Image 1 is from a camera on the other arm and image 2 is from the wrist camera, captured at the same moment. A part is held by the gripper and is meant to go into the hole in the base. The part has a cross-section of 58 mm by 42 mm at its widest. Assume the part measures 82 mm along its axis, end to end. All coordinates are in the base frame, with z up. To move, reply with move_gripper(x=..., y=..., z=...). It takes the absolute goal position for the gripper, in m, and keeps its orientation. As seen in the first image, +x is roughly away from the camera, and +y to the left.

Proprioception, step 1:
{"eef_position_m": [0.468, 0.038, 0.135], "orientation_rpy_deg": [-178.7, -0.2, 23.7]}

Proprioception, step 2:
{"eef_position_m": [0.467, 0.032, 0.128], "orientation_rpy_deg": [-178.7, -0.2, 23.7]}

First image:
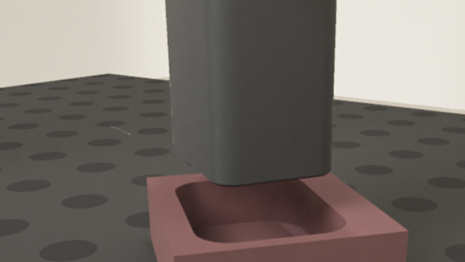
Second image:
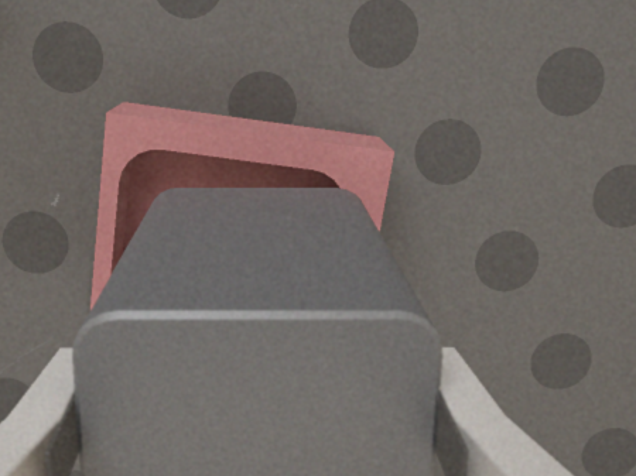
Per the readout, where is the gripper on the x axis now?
0.467 m
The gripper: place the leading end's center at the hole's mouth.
move_gripper(x=0.458, y=0.029, z=0.115)
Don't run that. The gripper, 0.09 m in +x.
move_gripper(x=0.557, y=0.032, z=0.128)
